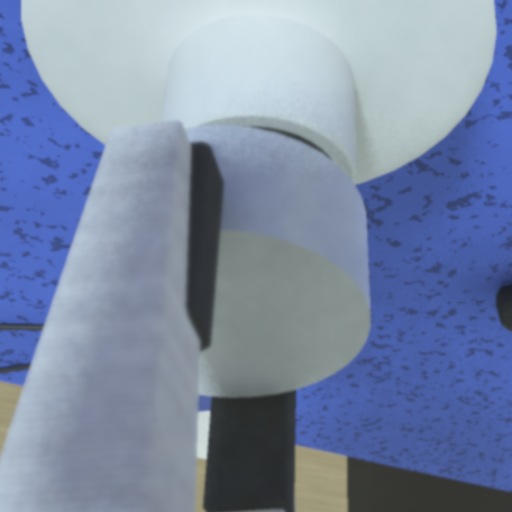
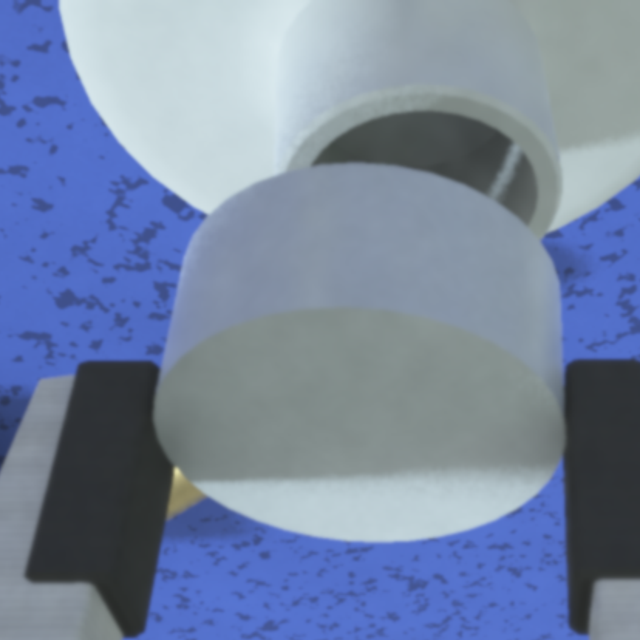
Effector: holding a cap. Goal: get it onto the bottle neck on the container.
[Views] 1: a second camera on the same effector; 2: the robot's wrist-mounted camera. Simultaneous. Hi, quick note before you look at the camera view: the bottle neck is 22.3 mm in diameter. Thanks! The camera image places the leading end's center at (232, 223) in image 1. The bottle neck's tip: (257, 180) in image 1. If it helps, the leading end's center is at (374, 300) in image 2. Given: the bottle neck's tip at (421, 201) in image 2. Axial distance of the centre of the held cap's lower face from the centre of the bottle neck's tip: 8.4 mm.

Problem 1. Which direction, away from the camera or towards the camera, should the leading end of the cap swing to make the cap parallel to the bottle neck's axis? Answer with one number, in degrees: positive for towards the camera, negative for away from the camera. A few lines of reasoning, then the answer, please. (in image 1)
If it were straight, the cap would be seen about 55° from end-on
It's seen about 49° from end-on
Its back end leans 55 - 49 = 6° towards the camera, so its leading end points away from the camera
So: 6

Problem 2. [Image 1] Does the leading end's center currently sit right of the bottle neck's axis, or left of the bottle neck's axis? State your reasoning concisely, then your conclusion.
Leading end at (232, 223), bottle neck at (257, 180)
Gap along the axis ≈ 8.4 mm
Pushed straight on, it lands at (236, 159)
Its miss has a component of 22.0 px left
Scale that way ≈ 9.18 px/mm
Offset = 22.0 / 9.18 = 2.4 mm
So: left

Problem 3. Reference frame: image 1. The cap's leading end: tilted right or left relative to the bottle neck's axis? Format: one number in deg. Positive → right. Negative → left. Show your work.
Leading end at (232, 223)
10 mm back along its center line: (226, 301)
If it were straight, that would be at (226, 307)
The difference has a component of 0.6 px left
At about 10.39 px/mm, that's 0.6 / 10.39 = 0.1 mm
Its back end leans asin(0.1 / 10) = 1° that way, so its leading end points right
So: 1

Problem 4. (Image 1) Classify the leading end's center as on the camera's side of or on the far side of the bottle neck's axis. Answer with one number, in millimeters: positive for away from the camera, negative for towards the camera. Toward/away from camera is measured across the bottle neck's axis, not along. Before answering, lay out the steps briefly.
Image 1: leading end at (232, 223), bottle neck at (257, 180)
Image 2: leading end at (374, 300), bottle neck at (421, 201)
Let g be the gap along the axis, d the offset away from image 1's camera, and s the offset to the right in image 1
s ≈ -2.4 mm
In image 1 it looks 4.5 mm out along the axis: 0.79 g + 0.61 d + 0.01 s = 4.5
In image 2 it looks -4.1 mm across the axis (right is positive): 0.96 d + 0.26 s = -4.1
Solving: g = 8.5 mm, d = -3.6 mm
So: -3.6
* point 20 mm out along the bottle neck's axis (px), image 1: (249, 340)
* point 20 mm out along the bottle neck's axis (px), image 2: (439, 412)
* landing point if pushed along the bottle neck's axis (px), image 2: (370, 217)

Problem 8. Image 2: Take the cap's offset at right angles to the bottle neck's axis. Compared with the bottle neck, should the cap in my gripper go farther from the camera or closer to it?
It should go closer to the camera.
